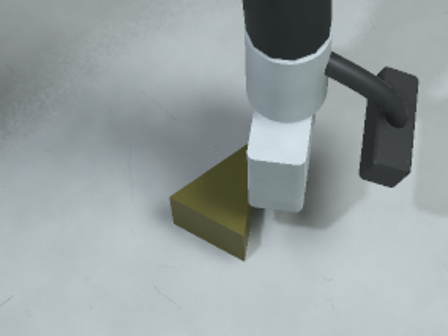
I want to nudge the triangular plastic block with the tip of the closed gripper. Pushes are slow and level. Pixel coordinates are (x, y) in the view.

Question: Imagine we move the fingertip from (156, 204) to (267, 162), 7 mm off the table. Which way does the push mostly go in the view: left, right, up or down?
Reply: right

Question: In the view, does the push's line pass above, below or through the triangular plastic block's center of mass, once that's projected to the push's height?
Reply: Above it

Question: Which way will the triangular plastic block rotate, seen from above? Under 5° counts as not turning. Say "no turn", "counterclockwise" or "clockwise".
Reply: clockwise
